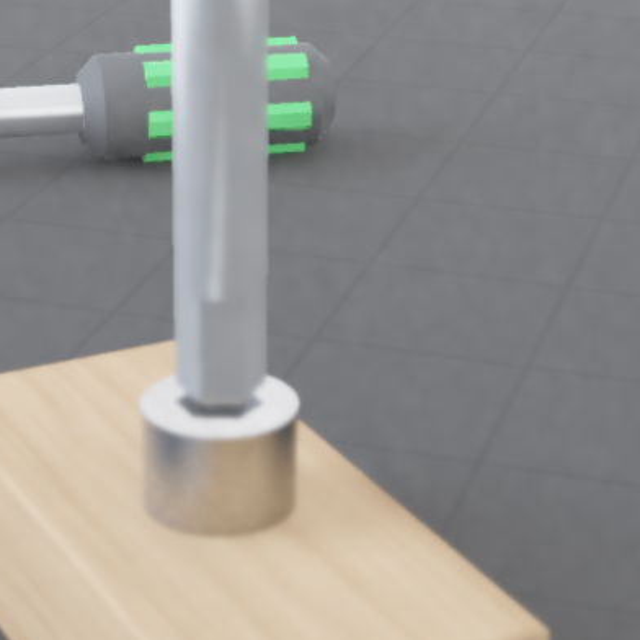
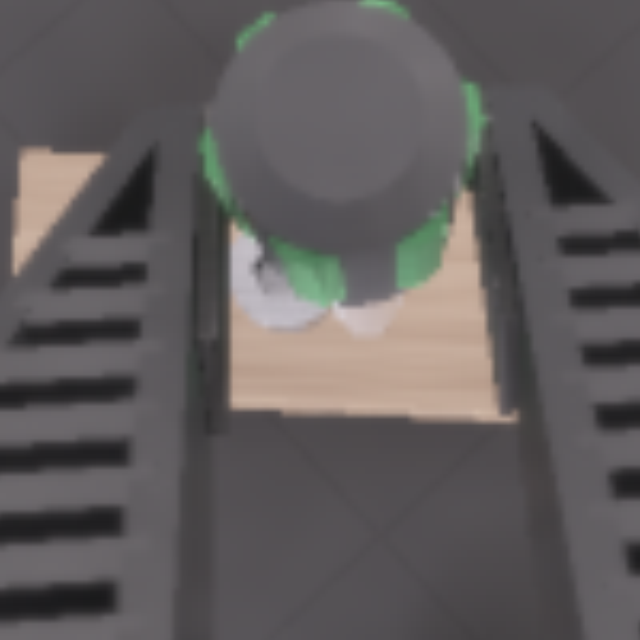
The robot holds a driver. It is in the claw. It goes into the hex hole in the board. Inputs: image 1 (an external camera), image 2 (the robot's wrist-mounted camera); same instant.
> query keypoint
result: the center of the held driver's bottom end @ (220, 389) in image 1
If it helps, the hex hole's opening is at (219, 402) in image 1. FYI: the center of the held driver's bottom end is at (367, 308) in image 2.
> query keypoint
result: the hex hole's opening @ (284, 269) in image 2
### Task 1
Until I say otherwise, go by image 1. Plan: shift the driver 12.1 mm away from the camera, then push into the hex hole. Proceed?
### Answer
Not yet. Twist the driver 7° clockwise, as seen from its upper end. Then make that move, and push it straight in.
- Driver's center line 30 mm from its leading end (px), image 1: (220, 56)
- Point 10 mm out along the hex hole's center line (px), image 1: (218, 303)
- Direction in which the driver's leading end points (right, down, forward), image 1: [0.00, 0.92, 0.40]
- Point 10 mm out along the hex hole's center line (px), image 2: (280, 260)
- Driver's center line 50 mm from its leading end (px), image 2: (360, 259)
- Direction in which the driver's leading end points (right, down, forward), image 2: [-0.04, 0.15, 0.99]
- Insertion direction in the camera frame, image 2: [-0.04, 0.15, 0.99]
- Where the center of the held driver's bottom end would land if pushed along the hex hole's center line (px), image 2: (368, 313)
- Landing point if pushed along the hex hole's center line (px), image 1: (221, 460)
